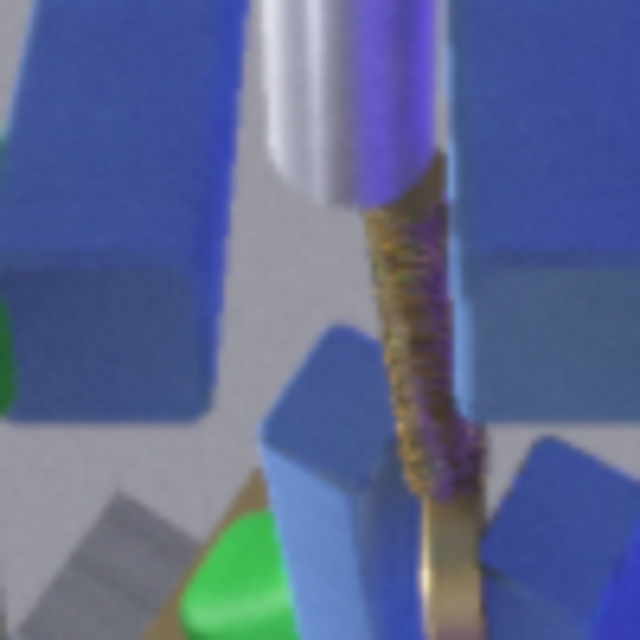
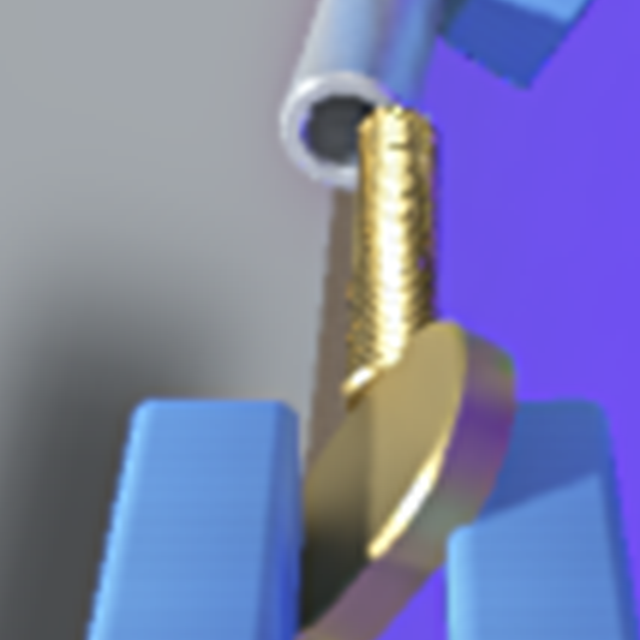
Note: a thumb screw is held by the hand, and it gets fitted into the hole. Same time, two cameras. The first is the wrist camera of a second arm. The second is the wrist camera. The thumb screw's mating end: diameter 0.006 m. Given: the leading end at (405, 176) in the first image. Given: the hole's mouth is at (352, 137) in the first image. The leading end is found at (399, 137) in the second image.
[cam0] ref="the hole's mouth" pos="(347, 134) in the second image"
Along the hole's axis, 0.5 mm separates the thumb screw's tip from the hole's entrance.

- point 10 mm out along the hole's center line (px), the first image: (354, 235)
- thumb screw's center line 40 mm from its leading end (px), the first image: (460, 553)
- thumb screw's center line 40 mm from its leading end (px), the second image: (389, 536)
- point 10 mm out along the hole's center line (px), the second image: (325, 210)
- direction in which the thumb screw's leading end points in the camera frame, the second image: [0.01, -0.46, 0.89]
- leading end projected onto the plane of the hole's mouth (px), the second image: (400, 134)
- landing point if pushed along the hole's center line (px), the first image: (405, 171)
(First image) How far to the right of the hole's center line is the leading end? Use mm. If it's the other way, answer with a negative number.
+3.2
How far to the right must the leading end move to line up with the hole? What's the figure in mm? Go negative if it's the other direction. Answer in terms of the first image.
-3.2
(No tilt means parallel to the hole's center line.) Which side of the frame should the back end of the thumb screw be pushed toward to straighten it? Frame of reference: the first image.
Left
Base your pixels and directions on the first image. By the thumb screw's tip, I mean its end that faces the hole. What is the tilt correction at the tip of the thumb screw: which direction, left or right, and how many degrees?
Right, 5.6°
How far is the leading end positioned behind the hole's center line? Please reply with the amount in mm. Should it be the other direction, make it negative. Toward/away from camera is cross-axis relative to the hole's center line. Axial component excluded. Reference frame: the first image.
-2.3
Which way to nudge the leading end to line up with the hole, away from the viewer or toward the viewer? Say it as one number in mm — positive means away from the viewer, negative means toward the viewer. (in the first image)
+2.3
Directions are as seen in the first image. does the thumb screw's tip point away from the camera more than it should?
yes
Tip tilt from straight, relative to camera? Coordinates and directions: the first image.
3.0° away from the camera.
